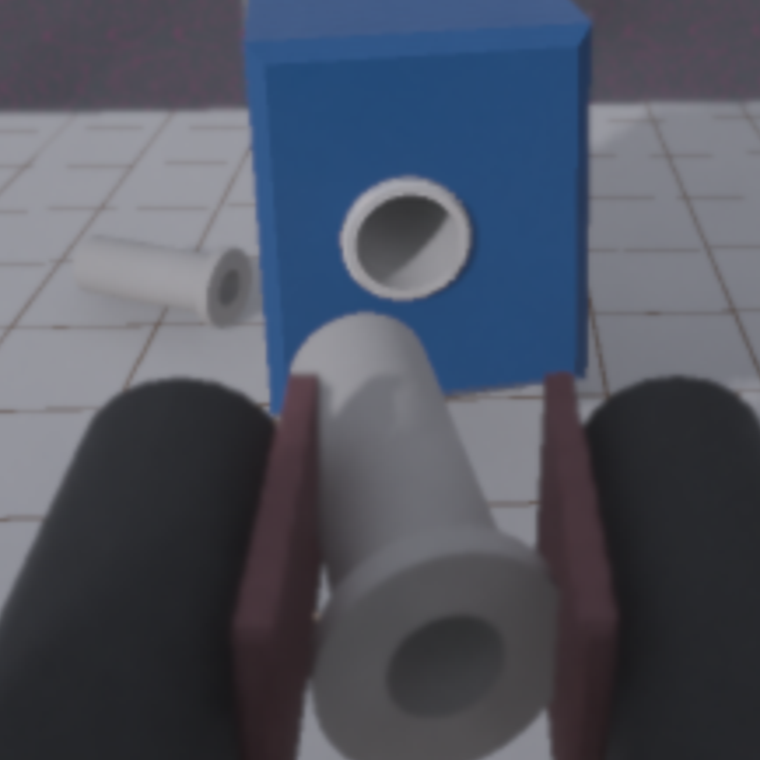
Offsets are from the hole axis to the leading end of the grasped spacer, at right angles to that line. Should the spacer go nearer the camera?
No

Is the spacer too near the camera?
Yes

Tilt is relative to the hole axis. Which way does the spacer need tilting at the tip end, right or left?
Right

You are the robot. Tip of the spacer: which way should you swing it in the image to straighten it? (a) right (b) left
a

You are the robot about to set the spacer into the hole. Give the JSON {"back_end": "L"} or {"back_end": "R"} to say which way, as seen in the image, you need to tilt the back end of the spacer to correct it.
{"back_end": "L"}

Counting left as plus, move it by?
-5.8 mm

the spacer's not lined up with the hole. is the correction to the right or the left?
to the right

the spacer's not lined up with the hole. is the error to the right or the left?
to the left
